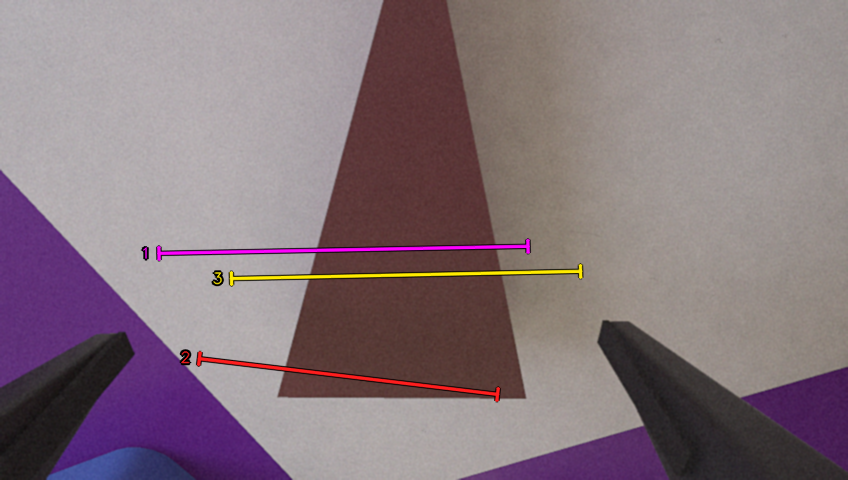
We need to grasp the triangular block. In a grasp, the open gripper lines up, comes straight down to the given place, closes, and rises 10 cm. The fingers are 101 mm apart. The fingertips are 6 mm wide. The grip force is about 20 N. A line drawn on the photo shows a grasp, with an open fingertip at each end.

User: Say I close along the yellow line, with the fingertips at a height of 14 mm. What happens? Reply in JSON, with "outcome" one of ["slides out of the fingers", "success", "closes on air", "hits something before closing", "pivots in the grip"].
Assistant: {"outcome": "success"}
